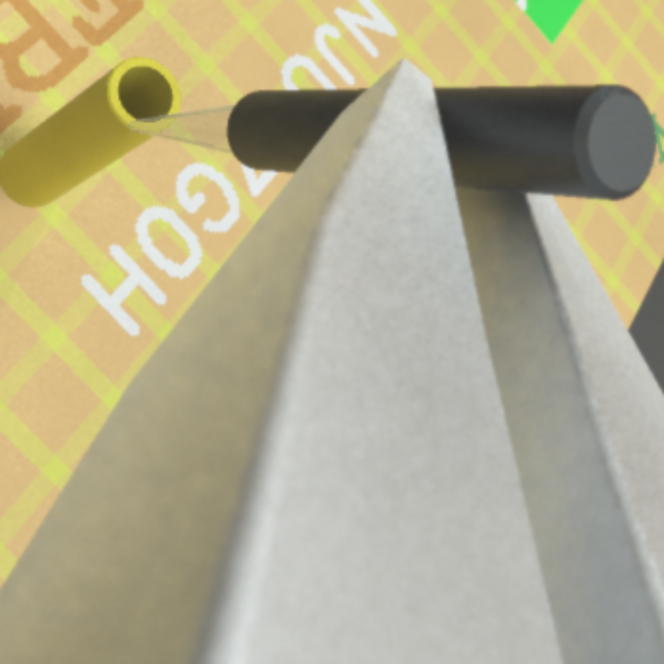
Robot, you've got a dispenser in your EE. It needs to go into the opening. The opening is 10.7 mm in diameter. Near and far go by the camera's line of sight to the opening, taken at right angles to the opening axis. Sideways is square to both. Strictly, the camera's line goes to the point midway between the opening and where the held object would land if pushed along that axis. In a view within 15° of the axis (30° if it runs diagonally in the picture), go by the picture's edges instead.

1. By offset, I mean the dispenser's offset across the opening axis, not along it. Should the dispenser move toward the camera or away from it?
away

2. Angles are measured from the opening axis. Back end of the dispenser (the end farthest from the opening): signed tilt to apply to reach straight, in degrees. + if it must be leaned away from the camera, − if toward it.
12°

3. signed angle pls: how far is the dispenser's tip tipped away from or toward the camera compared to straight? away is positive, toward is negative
+12°
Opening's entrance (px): [145, 93]
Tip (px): [132, 125]
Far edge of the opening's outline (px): [166, 79]
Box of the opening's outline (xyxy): [117, 65, 172, 122]
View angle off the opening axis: 32°
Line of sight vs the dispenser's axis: 24°
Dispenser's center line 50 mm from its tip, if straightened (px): [283, 24]
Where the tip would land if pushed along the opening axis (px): [127, 129]
